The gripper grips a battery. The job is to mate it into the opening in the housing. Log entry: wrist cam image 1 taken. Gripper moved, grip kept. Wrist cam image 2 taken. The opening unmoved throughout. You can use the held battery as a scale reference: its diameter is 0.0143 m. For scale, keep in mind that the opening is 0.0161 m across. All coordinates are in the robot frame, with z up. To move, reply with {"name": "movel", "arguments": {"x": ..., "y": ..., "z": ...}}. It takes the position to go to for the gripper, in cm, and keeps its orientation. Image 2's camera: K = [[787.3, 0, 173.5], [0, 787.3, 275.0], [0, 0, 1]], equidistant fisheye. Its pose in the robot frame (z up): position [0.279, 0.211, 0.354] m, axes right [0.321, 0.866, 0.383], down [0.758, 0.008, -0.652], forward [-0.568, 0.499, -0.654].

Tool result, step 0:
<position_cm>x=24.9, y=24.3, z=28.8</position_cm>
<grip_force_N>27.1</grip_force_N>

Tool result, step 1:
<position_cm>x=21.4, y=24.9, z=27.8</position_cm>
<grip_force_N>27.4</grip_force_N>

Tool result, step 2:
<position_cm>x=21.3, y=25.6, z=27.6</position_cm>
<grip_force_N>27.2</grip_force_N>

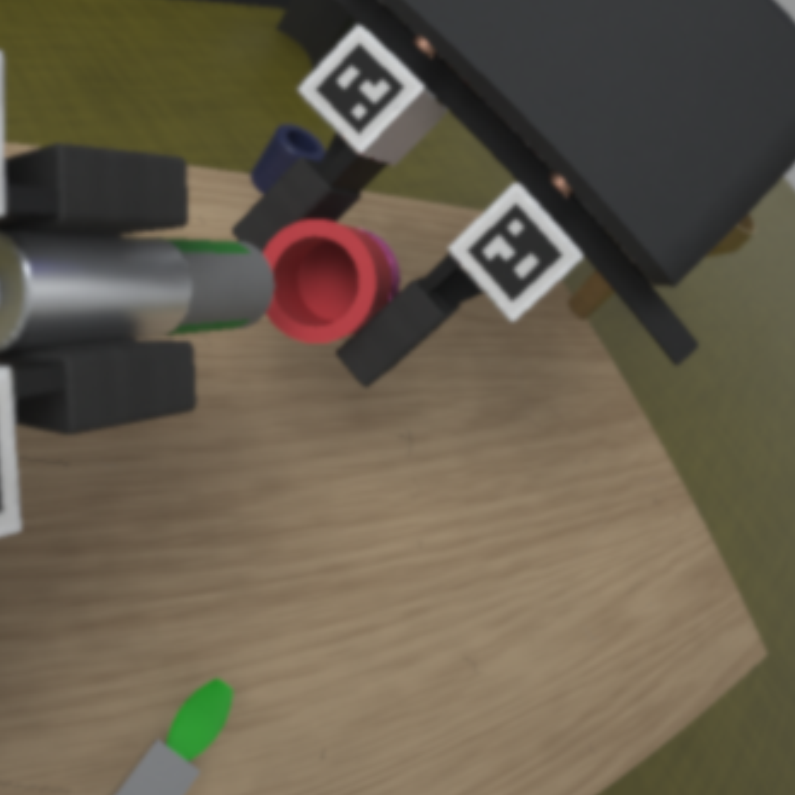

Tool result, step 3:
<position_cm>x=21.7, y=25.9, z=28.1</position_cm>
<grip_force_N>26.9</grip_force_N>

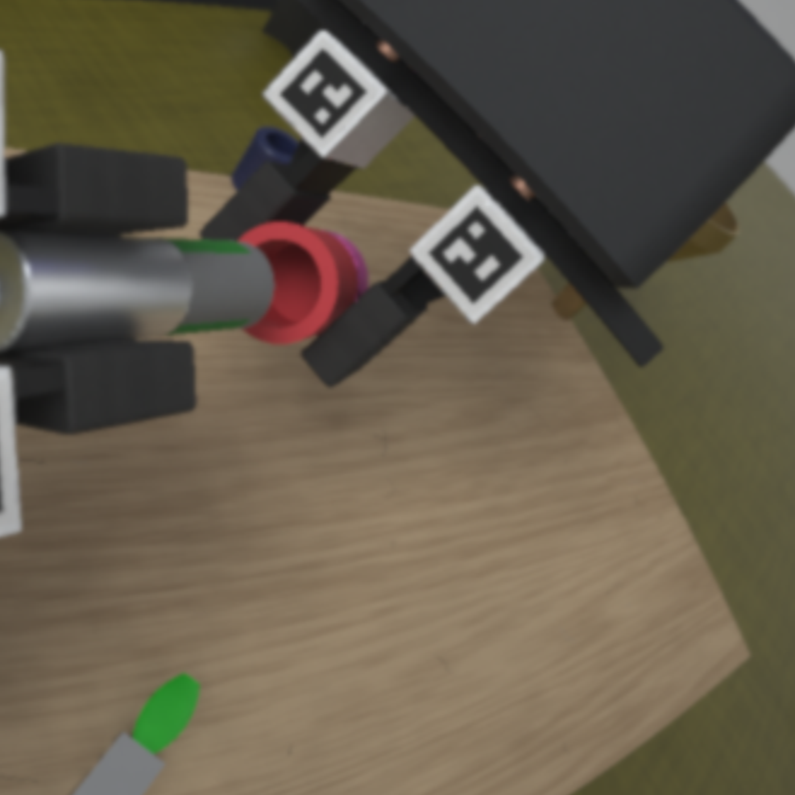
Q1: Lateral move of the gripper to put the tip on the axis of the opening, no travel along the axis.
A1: {"name": "movel", "arguments": {"x": 21.8, "y": 26.0, "z": 28.2}}
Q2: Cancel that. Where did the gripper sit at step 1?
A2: x=21.4, y=24.9, z=27.8
